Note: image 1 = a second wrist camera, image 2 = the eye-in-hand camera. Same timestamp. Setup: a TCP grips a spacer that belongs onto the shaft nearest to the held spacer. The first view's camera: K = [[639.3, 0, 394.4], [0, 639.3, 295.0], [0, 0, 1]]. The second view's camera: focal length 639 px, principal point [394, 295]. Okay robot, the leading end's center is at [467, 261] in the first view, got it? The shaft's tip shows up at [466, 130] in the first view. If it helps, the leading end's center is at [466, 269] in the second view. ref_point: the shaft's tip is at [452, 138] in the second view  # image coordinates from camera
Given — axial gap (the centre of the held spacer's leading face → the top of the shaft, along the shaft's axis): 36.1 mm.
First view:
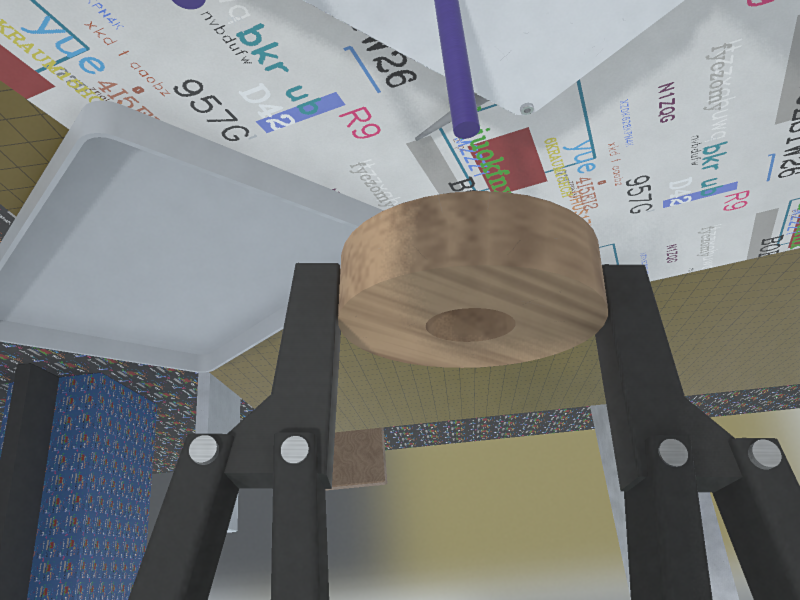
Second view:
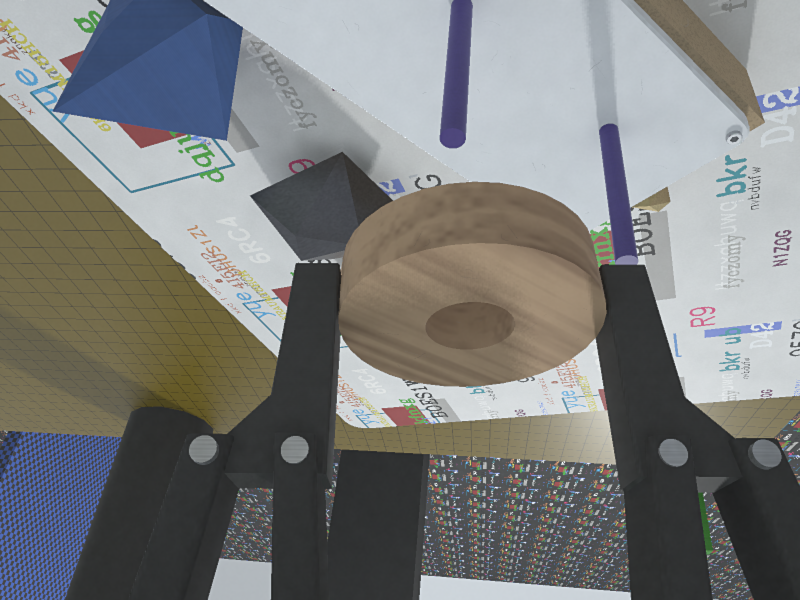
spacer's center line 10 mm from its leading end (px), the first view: [469, 306]
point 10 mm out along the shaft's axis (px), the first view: [472, 165]
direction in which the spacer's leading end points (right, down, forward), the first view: [0.01, -0.91, 0.42]
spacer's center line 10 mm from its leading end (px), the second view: [468, 309]
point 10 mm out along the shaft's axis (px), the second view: [450, 168]
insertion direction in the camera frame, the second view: [0.10, -0.82, 0.57]
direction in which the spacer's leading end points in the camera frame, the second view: [0.01, -0.82, 0.57]
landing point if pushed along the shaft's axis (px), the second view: [471, 150]
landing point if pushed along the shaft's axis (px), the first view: [447, 122]

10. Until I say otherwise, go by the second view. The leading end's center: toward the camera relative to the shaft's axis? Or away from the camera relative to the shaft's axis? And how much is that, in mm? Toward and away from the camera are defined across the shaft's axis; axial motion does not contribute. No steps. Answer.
away, 4 mm

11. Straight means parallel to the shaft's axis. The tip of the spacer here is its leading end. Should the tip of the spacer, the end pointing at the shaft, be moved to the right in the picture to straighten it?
Yes

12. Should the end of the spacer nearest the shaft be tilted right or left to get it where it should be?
right
